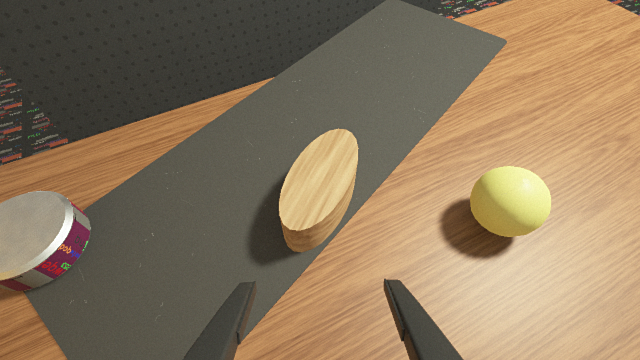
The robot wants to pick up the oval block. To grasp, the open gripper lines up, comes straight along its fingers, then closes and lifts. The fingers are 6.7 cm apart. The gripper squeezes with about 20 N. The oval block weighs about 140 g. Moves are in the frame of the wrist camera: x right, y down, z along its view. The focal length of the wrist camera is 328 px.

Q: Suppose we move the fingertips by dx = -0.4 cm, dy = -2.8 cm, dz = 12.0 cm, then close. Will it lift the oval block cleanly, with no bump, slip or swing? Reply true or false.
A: true
